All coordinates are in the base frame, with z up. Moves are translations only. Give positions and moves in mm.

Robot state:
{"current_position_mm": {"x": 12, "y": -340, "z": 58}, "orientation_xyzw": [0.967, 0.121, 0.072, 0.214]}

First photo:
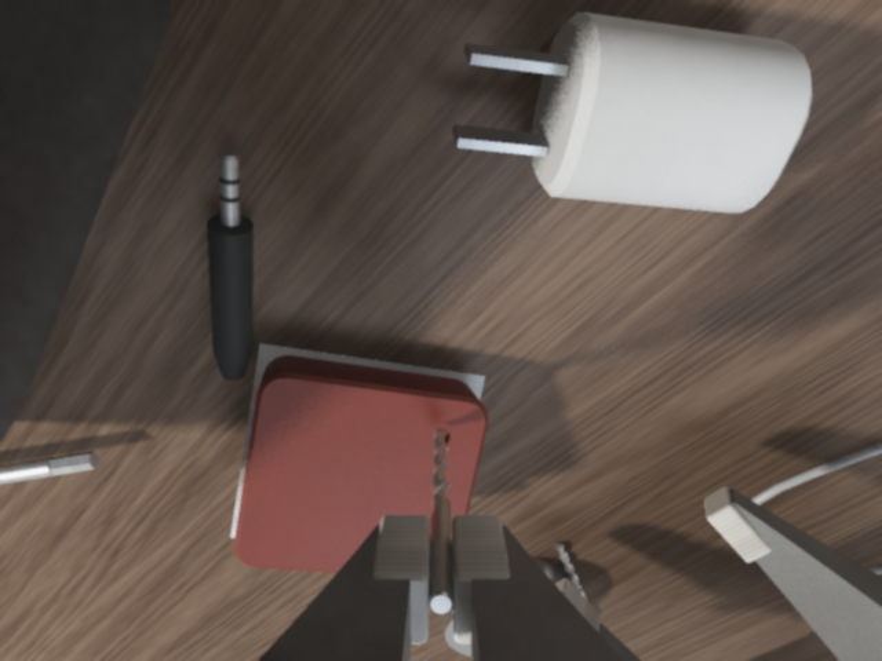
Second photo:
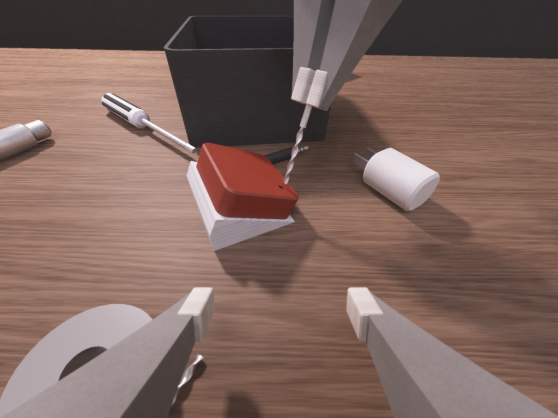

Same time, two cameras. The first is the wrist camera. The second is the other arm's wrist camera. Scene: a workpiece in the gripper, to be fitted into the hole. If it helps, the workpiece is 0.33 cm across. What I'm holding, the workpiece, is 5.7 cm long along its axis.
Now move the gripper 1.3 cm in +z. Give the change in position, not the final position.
{"x": 0, "y": 0, "z": 13}
